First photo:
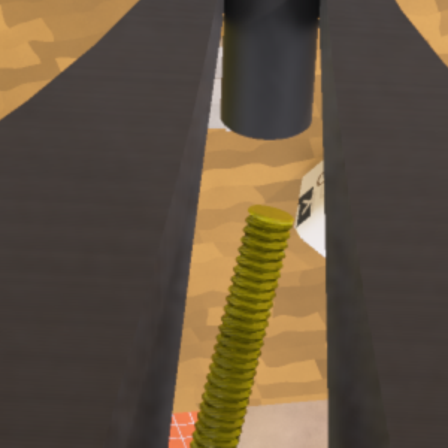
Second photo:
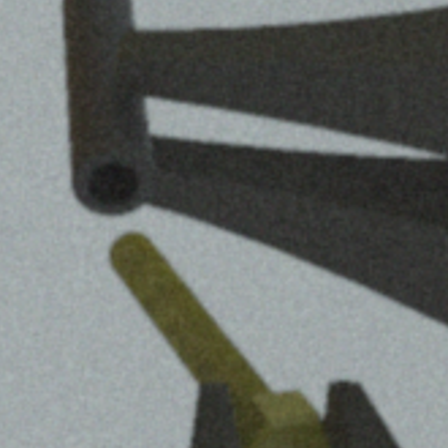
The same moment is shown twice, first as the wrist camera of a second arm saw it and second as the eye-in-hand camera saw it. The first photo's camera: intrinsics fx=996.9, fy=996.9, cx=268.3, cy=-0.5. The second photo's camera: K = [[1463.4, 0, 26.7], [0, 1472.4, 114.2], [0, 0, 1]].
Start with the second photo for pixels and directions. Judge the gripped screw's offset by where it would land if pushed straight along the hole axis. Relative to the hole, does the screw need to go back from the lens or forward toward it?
Forward toward the lens, 1.6 mm.

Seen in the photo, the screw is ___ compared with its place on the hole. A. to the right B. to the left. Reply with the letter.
A

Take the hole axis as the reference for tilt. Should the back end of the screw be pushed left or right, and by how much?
Left, 18°

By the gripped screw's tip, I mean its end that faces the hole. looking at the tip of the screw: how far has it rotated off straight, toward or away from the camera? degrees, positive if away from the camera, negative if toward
+7°
